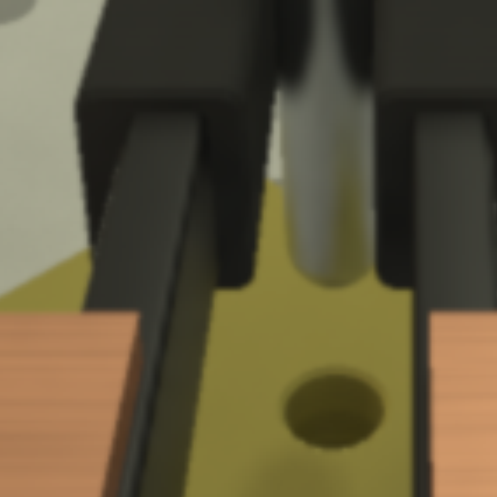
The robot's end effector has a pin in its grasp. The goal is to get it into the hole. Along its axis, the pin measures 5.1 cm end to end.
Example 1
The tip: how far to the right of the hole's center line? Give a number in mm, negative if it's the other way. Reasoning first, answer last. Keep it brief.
Tip at [335, 276], hole at [334, 406]
Gap along the axis ≈ 14.2 mm
Pushed straight in, it lands at [338, 400]
Its miss has a component of 5.0 px to the right
Scale that way ≈ 11.25 px/mm
Offset = 5.0 / 11.25 = 0.4 mm
Final answer: 0.4

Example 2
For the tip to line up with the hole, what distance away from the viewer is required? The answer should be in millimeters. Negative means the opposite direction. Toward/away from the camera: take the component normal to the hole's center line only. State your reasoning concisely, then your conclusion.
Tip at [335, 276], hole at [334, 406]
Gap along the axis ≈ 14.2 mm
Pushed straight in, it lands at [338, 400]
Its miss has a component of 6.2 px away from the viewer
Scale that way ≈ 8.37 px/mm
Offset = 6.2 / 8.37 = 0.7 mm
Final answer: -0.7
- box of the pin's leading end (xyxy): [313, 261, 357, 291]
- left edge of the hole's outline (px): [283, 409]
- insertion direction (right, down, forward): [0.01, 0.89, 0.45]
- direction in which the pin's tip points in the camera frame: [0.01, 0.89, 0.45]
